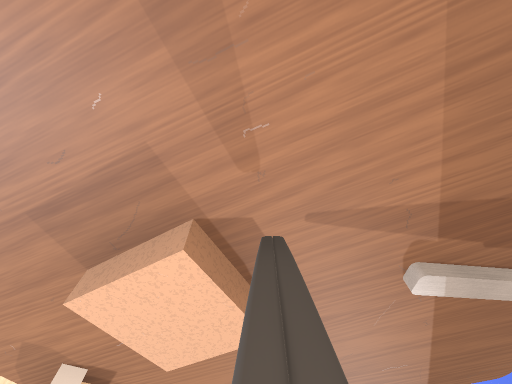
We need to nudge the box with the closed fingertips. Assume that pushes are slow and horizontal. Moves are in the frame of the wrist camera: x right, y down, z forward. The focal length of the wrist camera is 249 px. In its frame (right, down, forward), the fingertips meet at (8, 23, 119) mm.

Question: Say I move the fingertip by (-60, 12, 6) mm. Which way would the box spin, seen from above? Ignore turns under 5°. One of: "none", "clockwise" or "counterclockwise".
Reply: counterclockwise
